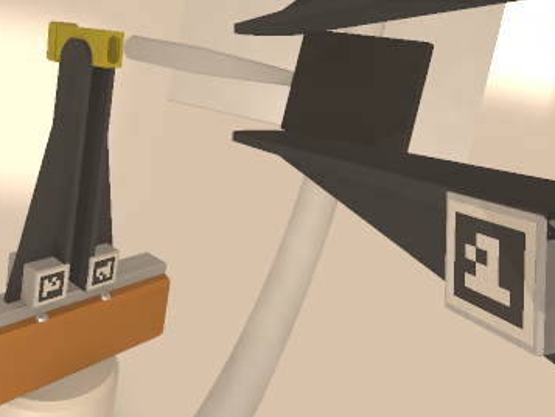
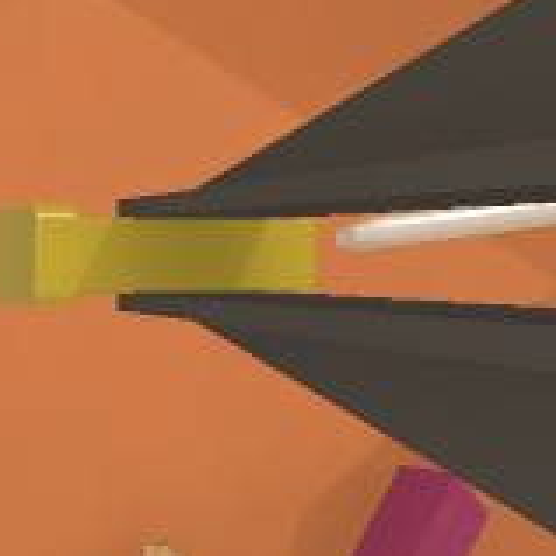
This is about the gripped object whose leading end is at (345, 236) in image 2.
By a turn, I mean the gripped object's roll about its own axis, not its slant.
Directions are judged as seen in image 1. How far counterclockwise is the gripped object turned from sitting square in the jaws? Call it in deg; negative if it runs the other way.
-10

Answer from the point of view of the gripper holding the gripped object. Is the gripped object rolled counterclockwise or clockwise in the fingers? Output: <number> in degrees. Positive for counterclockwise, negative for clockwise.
-10
